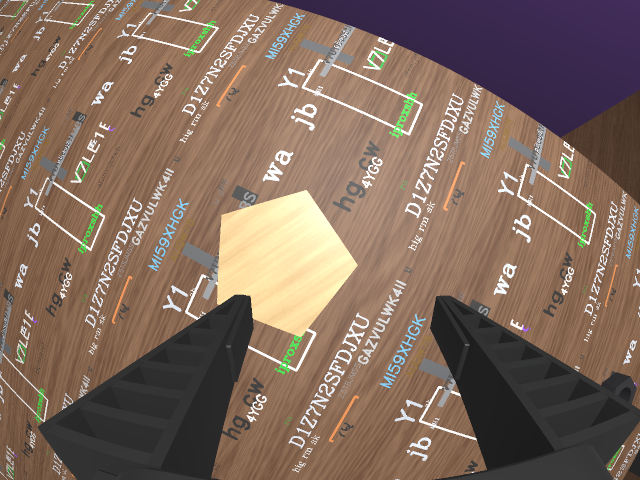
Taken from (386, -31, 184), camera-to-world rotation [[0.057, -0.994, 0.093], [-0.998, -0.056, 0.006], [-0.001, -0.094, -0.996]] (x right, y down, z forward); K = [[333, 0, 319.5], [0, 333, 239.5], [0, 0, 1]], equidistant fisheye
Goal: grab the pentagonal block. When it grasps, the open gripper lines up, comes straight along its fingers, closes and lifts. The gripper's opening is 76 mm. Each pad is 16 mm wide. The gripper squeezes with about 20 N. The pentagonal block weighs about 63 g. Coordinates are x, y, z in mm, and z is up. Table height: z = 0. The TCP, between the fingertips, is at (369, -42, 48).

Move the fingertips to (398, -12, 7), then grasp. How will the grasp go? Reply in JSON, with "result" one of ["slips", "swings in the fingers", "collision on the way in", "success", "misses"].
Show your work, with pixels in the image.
Open fingertips: (218, 245) and (357, 247)
Their height above the table: 7 mm
Way in: clear.
The fingers overlap it by 35 mm from their tips.
Width at the pads: 63 mm
Once gripped, the pads press on it head-on.
Weight: about 63 g
Center of mass: (283, 263)
The pads can hold that.
Answer: {"result": "success"}
